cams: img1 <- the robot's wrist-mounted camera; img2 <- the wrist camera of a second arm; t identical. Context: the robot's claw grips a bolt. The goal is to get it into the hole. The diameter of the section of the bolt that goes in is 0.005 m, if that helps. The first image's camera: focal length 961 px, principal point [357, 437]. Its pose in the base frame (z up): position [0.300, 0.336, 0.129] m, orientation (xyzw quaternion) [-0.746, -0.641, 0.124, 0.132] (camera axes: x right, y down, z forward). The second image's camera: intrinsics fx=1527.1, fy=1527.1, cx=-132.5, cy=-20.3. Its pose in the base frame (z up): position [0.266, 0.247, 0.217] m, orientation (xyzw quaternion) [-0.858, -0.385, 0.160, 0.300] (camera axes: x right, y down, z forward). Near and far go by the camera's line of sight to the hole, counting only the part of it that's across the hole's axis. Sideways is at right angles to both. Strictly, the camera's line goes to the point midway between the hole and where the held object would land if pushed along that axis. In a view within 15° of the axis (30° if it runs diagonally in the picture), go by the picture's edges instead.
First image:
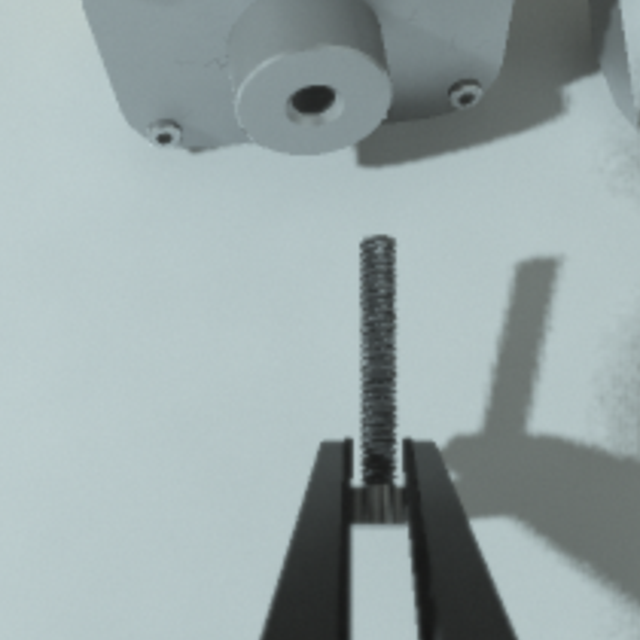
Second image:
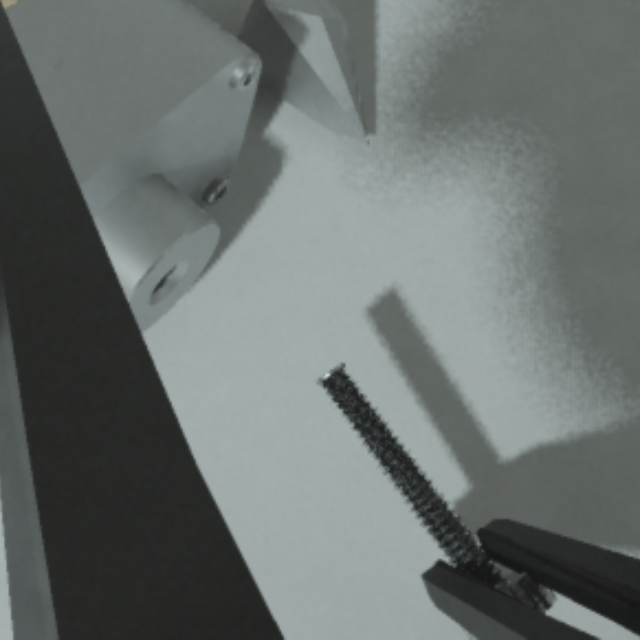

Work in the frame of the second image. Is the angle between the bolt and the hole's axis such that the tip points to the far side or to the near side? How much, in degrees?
Near side, 8 degrees
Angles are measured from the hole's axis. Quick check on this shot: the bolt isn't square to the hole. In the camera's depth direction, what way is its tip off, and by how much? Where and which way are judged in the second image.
Toward the camera, 8°
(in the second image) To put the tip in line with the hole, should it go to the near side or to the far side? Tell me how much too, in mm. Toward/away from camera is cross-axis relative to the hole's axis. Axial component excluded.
Near side, 1.1 mm
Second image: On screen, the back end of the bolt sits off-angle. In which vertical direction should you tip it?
Up
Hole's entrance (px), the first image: [314, 106]
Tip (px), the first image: [378, 240]
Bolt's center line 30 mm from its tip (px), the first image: [378, 469]
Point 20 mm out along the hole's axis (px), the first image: [334, 226]
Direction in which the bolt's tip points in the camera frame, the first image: [0.00, -0.99, 0.14]
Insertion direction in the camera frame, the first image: [-0.15, -0.92, 0.35]
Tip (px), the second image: [329, 371]
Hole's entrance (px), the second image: [168, 283]
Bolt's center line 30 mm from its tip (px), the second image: [479, 573]
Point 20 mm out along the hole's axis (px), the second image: [279, 380]
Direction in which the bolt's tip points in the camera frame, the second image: [-0.53, -0.76, 0.37]
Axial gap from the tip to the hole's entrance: 23.9 mm
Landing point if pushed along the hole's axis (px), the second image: [194, 256]
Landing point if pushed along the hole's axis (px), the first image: [351, 94]
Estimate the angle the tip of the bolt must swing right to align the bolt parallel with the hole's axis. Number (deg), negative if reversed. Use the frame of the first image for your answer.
-9
